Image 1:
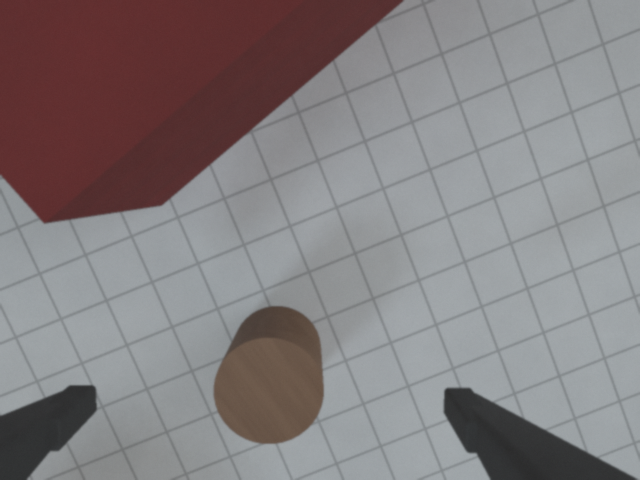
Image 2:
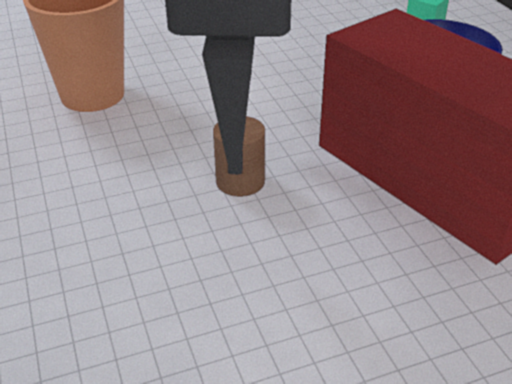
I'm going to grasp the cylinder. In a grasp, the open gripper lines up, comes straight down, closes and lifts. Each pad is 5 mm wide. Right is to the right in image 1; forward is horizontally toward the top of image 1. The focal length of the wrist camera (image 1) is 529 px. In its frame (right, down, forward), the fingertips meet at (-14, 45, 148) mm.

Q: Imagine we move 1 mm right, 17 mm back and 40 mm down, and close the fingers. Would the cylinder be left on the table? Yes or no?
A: Yes
